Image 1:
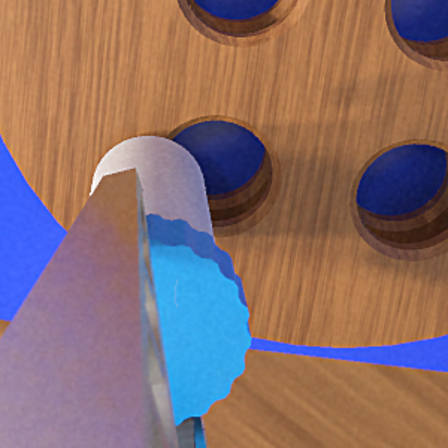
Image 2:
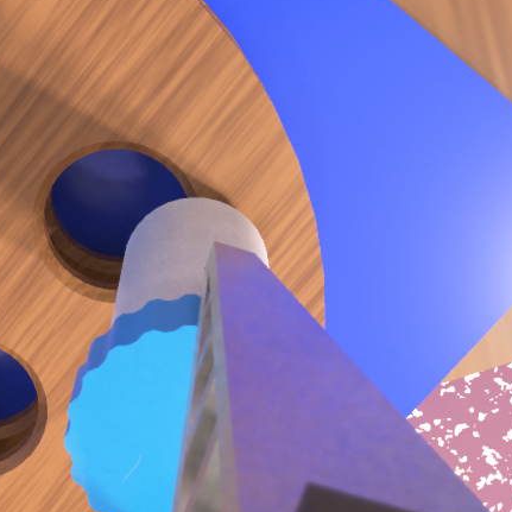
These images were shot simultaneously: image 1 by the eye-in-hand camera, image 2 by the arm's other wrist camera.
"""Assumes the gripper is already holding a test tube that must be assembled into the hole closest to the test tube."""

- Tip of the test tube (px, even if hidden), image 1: [148, 188]
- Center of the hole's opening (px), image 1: [215, 177]
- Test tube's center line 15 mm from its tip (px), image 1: [148, 211]
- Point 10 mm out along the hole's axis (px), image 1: [217, 193]
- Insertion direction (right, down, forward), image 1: [0.03, -0.23, 0.97]
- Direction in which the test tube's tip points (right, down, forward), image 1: [0.00, -0.19, 0.98]
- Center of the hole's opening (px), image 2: [117, 223]
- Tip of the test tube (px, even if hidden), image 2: [195, 264]
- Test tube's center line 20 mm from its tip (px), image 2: [194, 303]
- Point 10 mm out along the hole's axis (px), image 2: [115, 239]
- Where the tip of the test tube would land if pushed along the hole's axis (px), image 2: [195, 259]
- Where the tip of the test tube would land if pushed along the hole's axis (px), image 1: [148, 183]

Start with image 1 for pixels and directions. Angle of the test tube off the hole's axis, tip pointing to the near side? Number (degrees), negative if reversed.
-2

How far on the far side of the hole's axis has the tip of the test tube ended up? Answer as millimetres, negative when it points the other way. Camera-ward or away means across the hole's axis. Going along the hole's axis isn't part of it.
1.4

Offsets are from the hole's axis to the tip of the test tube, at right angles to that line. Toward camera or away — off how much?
1.4 mm away from the camera.

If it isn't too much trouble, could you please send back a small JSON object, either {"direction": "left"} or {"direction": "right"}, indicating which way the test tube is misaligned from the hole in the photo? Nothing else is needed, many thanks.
{"direction": "left"}

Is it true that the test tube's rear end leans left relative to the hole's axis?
No

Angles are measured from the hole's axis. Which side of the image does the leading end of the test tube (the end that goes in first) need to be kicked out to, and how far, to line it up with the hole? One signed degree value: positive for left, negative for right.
-2°

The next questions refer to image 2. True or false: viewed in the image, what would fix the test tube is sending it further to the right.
False
